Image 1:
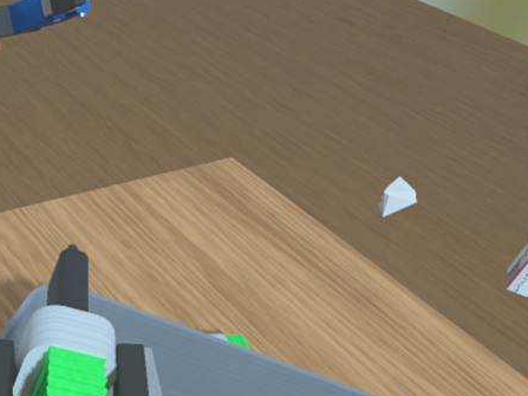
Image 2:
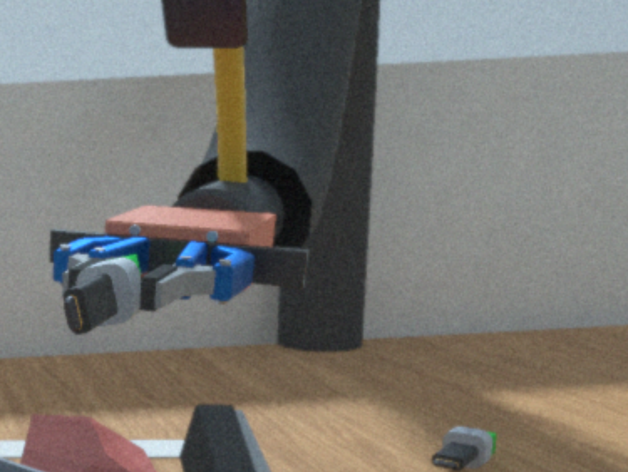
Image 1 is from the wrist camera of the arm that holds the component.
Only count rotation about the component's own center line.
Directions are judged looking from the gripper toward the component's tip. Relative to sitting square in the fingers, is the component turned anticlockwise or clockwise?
clockwise
